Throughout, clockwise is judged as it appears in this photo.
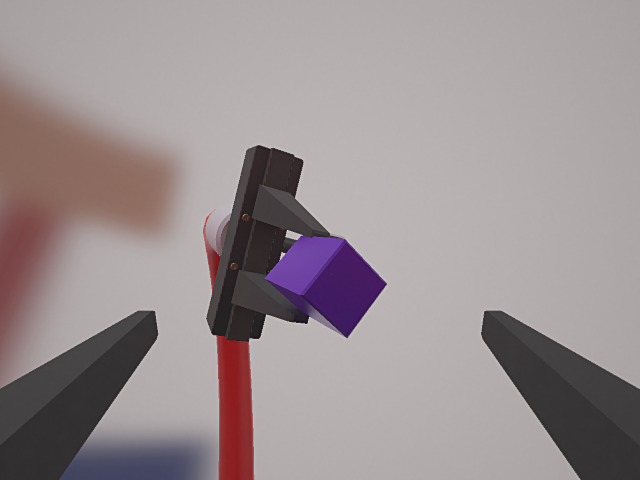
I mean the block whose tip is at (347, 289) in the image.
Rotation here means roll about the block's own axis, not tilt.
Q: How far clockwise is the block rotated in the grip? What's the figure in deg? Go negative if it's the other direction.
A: 30.5

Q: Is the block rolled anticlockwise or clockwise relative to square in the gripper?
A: Clockwise
